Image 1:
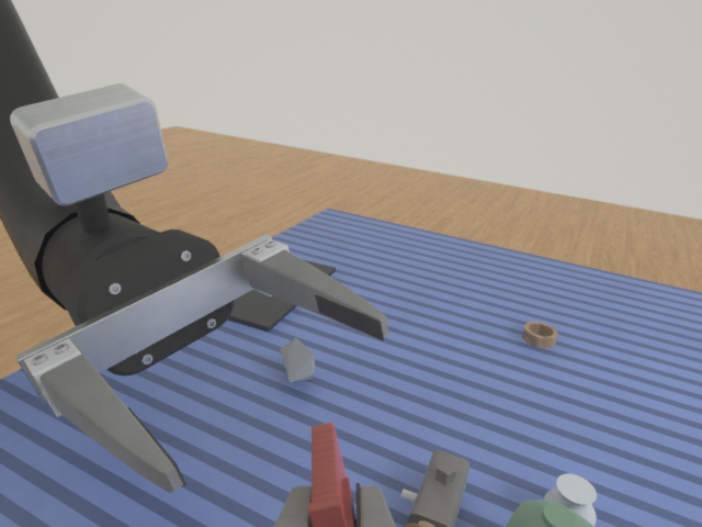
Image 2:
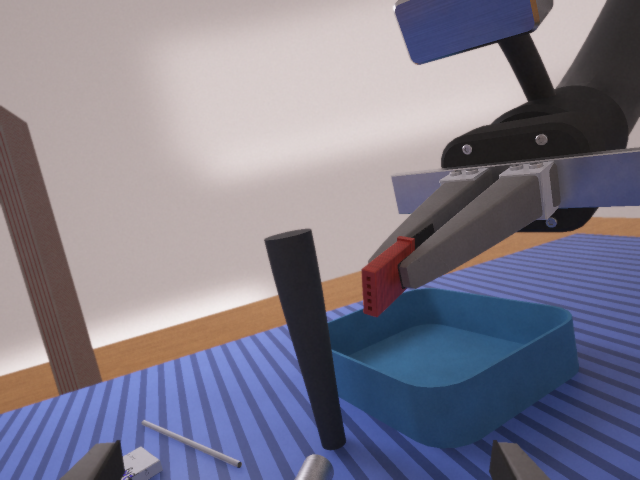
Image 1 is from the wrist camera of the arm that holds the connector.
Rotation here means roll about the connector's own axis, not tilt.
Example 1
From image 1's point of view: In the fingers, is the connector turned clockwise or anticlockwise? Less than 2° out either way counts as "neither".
anticlockwise
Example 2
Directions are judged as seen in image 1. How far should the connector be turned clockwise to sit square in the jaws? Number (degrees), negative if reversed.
11.3
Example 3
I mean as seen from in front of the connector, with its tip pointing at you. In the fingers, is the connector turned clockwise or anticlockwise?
clockwise
